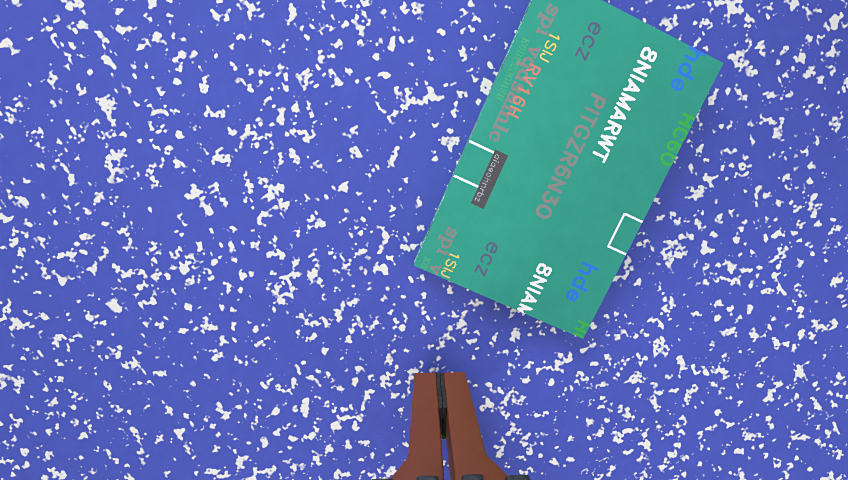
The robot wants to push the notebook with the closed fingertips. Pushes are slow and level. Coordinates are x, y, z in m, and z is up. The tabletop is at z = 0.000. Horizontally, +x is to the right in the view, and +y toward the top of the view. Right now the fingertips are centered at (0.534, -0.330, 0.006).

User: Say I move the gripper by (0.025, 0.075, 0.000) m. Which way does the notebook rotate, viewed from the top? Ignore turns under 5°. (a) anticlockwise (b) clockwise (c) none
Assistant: b

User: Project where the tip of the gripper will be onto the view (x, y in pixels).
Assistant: (496, 226)

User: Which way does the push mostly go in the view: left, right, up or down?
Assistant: up

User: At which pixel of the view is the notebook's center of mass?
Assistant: (559, 168)

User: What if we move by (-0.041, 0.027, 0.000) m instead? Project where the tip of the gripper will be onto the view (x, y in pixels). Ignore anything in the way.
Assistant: (348, 333)
